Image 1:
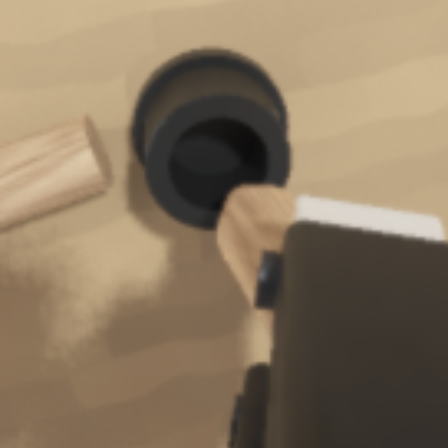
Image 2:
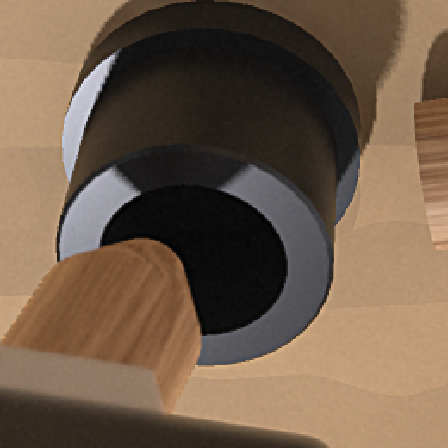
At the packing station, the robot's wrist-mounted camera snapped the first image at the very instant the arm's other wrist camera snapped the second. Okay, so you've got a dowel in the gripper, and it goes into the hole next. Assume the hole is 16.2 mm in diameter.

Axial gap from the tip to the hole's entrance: 6.9 mm
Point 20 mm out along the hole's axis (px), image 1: [230, 218]
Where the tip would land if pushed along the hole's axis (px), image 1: [239, 185]
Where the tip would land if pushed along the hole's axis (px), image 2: [158, 220]
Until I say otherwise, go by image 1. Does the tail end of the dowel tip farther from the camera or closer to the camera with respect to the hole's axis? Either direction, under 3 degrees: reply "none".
Farther
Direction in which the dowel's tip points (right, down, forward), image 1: [-0.40, -0.32, 0.86]
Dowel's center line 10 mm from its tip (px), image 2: [108, 338]
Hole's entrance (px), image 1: [219, 164]
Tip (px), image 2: [148, 270]
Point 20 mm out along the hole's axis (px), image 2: [167, 421]
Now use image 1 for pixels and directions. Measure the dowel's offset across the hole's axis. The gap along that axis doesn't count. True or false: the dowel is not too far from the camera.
False
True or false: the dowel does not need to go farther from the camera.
True
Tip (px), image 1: [244, 203]
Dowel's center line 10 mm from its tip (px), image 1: [265, 233]
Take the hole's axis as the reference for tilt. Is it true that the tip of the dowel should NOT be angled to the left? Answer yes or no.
yes
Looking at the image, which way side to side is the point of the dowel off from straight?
Left
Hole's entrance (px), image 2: [192, 262]
